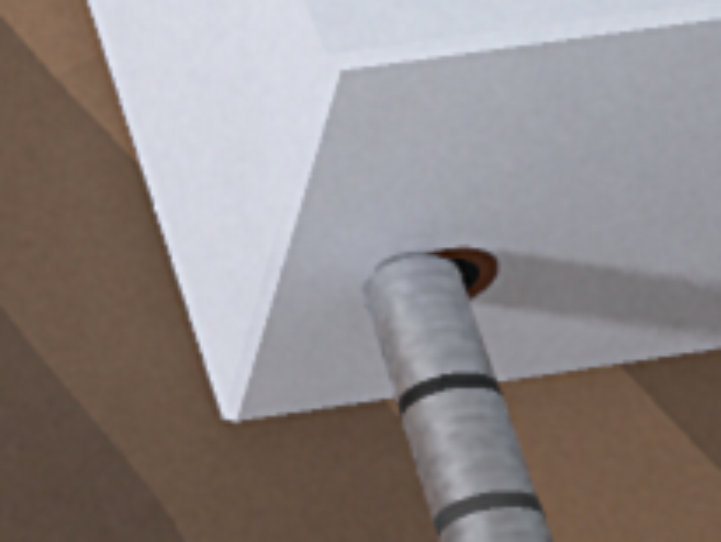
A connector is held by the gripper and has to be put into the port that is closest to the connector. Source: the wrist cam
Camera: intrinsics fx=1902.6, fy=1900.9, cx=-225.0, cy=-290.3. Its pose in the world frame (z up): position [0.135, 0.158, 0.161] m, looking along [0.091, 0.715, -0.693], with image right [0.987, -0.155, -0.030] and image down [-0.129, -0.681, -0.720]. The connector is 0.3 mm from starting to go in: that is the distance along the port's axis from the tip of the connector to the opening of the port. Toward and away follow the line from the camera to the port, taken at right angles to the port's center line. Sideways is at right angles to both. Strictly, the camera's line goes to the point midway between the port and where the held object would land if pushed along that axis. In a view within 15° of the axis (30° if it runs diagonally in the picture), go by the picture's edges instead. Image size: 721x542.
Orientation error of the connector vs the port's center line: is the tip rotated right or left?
right

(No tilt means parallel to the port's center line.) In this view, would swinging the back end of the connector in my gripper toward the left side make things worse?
Yes

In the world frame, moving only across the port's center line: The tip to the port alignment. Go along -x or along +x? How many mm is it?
+x, 3 mm

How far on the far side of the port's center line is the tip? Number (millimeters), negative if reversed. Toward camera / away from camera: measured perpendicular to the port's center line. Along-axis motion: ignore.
-4

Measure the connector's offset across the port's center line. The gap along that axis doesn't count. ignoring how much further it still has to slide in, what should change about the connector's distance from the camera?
make it farther

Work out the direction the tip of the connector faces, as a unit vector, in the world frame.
[0.10, 1.00, 0.00]

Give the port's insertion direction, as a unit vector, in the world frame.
[0.02, 1.00, 0.00]

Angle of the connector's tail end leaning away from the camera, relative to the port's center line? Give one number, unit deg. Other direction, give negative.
-2

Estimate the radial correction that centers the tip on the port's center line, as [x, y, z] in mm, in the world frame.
[2.6, 0.0, -3.2]

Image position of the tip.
(406, 269)

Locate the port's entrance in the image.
(432, 283)

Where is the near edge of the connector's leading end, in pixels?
(399, 253)

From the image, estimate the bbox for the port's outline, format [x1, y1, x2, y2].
[384, 258, 479, 308]

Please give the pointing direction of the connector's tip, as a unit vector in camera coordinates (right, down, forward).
[-0.06, -0.69, 0.72]

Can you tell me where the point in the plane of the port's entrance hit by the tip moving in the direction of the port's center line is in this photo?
(404, 264)

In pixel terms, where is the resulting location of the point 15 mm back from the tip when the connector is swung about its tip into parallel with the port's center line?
(498, 487)
